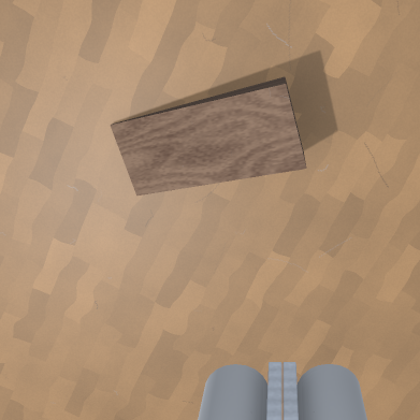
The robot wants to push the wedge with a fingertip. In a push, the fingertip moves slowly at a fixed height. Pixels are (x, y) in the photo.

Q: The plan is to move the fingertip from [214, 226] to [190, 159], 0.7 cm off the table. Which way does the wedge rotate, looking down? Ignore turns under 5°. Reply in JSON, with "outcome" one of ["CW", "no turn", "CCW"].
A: {"outcome": "CW"}
